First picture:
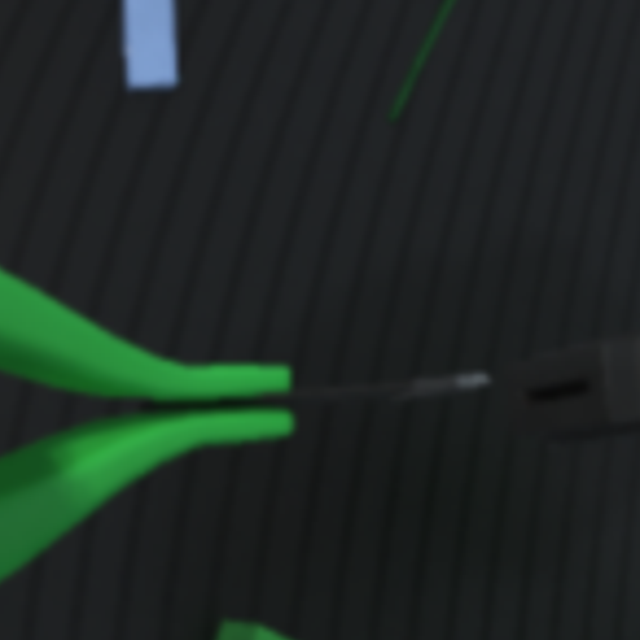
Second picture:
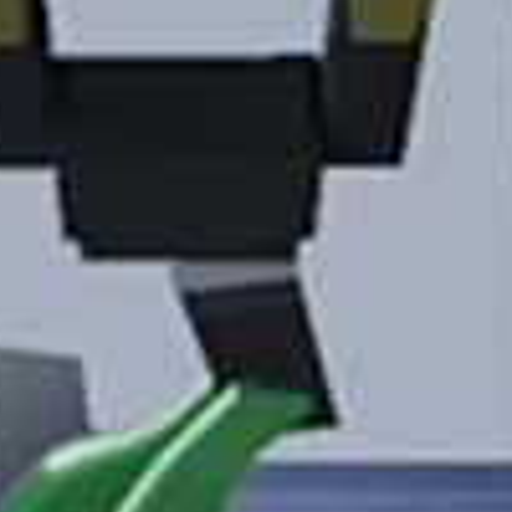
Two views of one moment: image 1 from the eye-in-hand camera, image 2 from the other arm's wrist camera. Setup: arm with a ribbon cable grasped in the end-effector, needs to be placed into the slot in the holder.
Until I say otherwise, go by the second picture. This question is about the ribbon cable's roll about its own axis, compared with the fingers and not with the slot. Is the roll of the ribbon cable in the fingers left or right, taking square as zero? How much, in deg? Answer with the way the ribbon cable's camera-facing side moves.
7 degrees left
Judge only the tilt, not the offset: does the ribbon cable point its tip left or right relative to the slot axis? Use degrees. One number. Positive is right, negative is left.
-12
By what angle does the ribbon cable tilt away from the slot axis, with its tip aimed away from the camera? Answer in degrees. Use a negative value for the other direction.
0
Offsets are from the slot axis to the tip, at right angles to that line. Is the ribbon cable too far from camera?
Yes
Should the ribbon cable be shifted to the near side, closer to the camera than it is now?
Yes
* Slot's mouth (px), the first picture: x=553, y=392
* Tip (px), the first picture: x=468, y=384
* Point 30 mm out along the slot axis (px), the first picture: x=353, y=403
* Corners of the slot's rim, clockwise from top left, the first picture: x=521, y=392, x=587, y=378, x=589, y=393, x=522, y=405
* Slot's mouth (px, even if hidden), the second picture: x=189, y=226
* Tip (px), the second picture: x=230, y=262
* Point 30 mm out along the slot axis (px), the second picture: x=189, y=359
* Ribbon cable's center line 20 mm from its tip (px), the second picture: x=258, y=346
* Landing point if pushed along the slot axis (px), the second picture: x=232, y=211
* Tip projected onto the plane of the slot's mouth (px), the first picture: x=532, y=381
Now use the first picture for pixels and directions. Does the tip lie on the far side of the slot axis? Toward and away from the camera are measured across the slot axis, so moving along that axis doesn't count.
Yes
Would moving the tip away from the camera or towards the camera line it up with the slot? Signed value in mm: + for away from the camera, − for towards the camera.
-5
